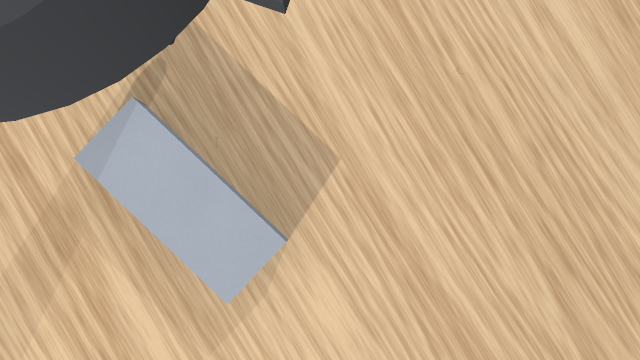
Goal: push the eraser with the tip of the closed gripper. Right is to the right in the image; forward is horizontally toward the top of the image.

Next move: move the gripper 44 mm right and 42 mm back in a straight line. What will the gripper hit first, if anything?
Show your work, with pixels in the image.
Path of the gripper's tip: (162, 33) to (317, 180)
Height above the table: 7 mm to 7 mm
Nothing is in the way.
Answer: Nothing
